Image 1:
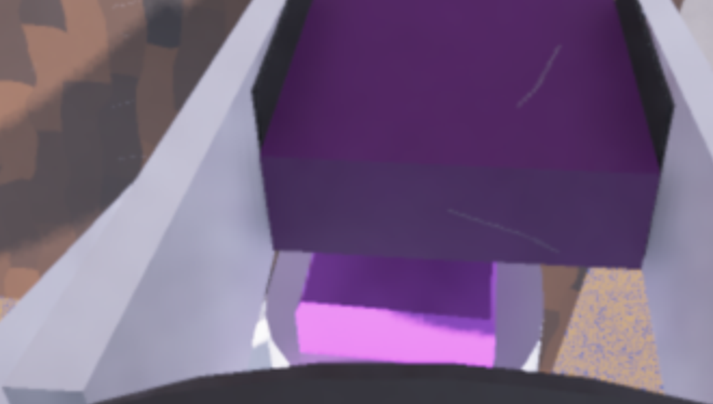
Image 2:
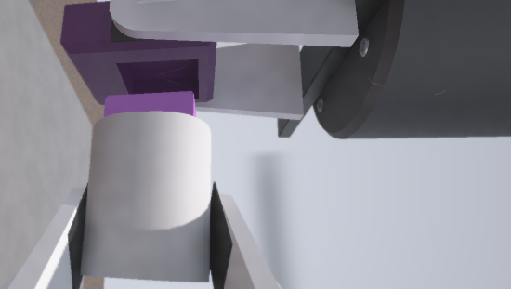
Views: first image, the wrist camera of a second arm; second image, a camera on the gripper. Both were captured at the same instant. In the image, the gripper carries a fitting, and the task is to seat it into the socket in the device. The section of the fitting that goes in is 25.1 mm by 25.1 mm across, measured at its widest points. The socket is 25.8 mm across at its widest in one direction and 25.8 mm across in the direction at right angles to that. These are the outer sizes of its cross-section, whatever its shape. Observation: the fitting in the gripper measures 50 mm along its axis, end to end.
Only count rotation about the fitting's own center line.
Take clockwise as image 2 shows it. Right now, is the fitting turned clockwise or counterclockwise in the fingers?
counterclockwise
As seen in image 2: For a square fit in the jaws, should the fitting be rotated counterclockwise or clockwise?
clockwise
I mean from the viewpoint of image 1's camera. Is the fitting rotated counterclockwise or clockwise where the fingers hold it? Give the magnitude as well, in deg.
10 degrees clockwise
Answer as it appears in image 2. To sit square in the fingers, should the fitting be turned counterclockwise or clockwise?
clockwise
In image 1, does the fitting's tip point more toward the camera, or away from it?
toward
